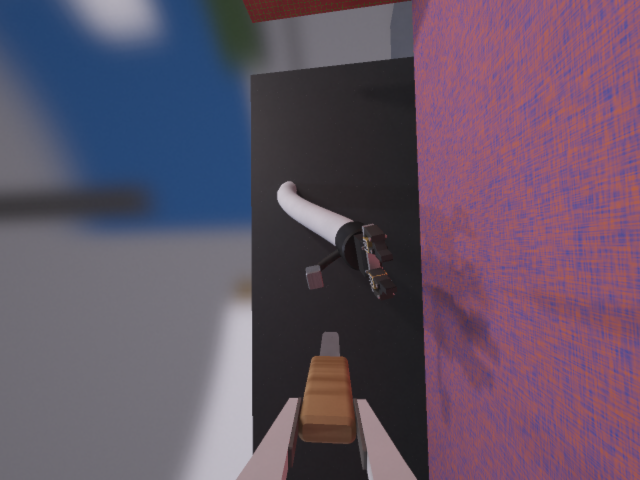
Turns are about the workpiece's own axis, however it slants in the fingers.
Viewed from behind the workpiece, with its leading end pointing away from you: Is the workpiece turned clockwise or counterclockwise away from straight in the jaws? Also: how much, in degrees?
0°
